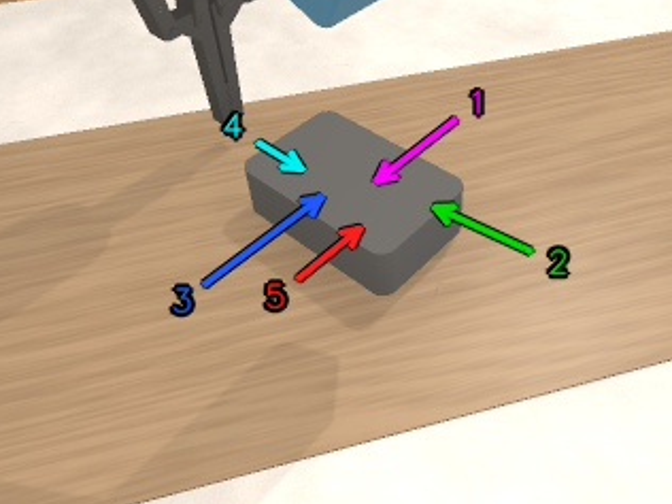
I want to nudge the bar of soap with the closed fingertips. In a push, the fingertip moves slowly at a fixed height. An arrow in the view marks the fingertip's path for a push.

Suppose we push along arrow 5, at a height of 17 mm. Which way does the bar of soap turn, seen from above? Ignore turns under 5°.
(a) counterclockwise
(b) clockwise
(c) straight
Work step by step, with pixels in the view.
The push goes from (298, 278) to (359, 228).
In the view, it goes mostly right.
The center of mass is at (353, 195). Projected to the push's height, it's at (352, 187).
The push's line passes below the center of mass.
Pushing right, below the center of mass, turns it counterclockwise.
Answer: a
